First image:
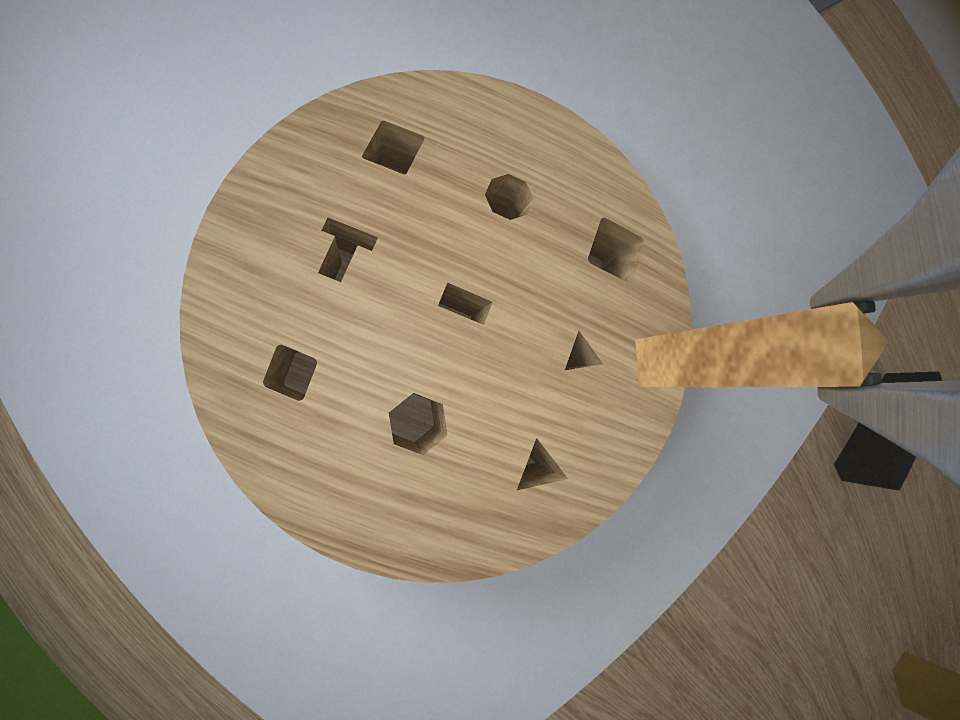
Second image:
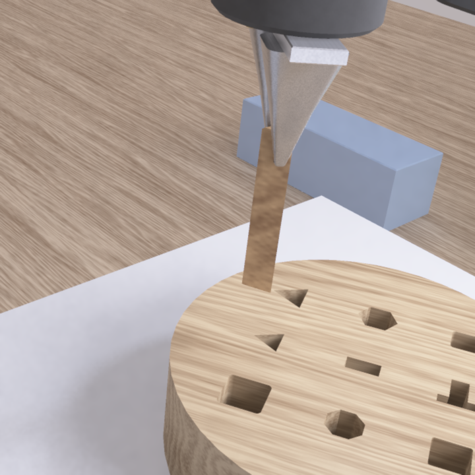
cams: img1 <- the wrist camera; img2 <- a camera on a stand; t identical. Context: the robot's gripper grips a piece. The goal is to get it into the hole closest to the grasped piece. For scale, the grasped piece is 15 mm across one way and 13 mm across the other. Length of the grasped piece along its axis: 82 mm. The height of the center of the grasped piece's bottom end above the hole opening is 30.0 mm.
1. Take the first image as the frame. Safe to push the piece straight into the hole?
Not yet. Roll the piece 26° clockwise, as seen from its tail end. Move the piece 5.0 mm toward the top of the picture and 9.0 mm toward the viewer. Then slide it straight in.
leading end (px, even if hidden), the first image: (647, 362)
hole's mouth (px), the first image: (582, 354)
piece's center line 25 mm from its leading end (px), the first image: (695, 358)
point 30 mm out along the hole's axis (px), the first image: (621, 349)
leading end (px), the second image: (259, 284)
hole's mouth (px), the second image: (271, 340)
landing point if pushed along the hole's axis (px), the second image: (252, 334)
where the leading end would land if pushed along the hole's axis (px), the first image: (605, 365)
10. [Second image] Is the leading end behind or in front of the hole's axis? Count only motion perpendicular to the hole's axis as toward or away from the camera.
behind
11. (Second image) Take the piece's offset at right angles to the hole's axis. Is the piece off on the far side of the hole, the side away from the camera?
Yes
